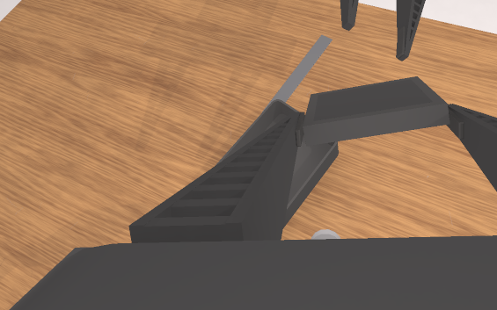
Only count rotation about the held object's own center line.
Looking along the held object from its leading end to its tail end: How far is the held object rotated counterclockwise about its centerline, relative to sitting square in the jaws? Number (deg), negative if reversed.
-6
